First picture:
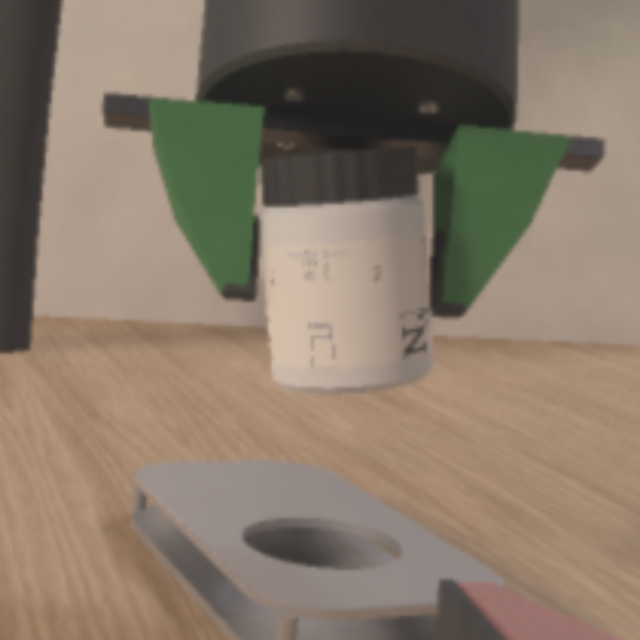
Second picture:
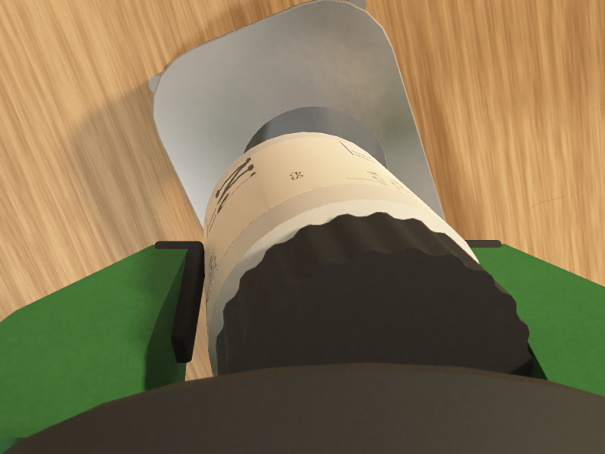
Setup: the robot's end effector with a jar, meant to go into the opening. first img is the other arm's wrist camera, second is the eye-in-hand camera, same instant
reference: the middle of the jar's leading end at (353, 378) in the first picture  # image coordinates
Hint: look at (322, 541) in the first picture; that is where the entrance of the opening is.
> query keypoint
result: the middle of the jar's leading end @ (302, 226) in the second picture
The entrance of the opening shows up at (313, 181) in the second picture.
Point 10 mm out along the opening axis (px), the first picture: (325, 505)
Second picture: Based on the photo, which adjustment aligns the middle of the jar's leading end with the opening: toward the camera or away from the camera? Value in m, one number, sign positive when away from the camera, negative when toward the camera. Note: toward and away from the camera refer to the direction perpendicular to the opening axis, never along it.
0.0046
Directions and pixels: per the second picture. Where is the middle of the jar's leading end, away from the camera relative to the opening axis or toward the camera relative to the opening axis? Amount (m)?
Toward, 0.0046 m
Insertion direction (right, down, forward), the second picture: [0.00, -0.37, 0.93]
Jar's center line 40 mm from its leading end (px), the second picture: (346, 321)
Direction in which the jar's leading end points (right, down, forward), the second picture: [-0.17, -0.36, 0.92]
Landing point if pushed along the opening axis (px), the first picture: (336, 548)
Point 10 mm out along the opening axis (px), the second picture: (314, 193)
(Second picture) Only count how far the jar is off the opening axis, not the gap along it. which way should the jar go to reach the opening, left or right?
right
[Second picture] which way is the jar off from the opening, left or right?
left
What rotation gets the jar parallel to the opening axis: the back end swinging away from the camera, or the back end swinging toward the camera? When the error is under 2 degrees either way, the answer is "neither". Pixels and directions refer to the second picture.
neither
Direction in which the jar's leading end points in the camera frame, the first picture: [0.08, 0.99, 0.15]
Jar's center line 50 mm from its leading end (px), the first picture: (339, 185)
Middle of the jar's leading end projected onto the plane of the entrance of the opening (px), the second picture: (301, 166)
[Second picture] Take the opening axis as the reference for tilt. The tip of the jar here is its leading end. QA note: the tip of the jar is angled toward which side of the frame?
Left
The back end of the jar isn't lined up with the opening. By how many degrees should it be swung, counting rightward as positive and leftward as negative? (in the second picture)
-9.7°
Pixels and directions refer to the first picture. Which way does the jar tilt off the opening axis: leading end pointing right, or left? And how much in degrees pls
Right, 9.5 degrees
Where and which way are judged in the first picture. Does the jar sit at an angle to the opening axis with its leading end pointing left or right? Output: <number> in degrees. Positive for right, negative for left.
9.5
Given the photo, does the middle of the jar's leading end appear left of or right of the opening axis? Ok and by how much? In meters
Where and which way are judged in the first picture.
Right, 0.0039 m
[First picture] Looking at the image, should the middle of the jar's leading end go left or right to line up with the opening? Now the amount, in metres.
Left, 0.0039 m
